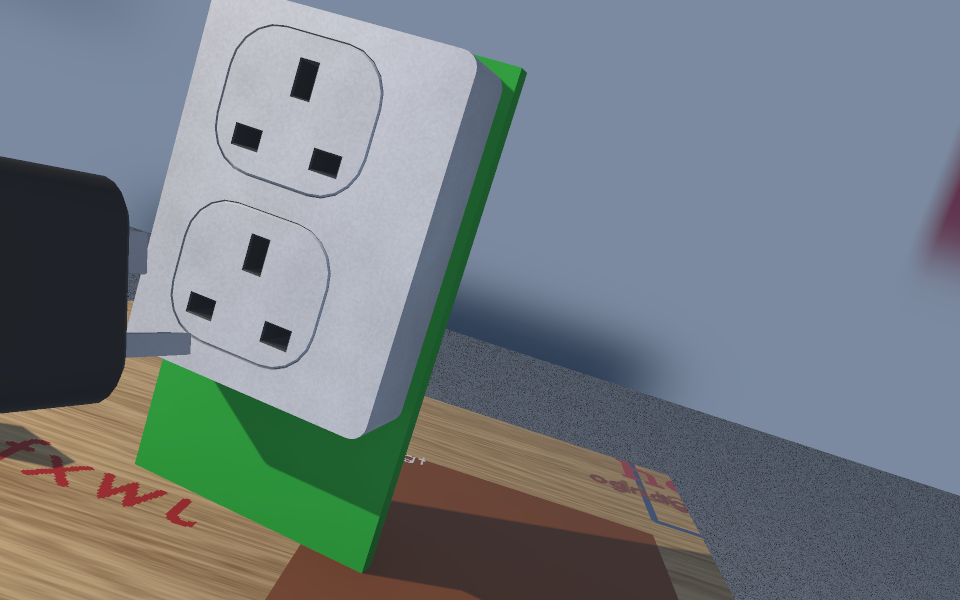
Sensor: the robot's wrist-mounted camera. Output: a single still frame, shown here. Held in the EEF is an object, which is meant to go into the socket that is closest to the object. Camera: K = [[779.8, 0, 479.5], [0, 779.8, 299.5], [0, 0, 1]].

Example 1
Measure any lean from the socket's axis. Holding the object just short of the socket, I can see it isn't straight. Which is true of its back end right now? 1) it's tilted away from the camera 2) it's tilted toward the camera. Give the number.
1

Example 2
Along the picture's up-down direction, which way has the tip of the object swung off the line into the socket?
Downward

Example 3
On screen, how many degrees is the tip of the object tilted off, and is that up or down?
4°, down

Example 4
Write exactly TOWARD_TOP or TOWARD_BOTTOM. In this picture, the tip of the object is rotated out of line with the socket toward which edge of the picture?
TOWARD_BOTTOM

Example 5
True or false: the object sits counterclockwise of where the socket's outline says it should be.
True.

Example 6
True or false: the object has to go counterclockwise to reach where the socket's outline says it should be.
False.

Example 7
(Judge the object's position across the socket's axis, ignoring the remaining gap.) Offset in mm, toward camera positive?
1.6 mm

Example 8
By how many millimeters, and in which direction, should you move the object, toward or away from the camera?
1.6 mm away from the camera

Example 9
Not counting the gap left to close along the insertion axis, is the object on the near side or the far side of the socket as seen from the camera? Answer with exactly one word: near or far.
near
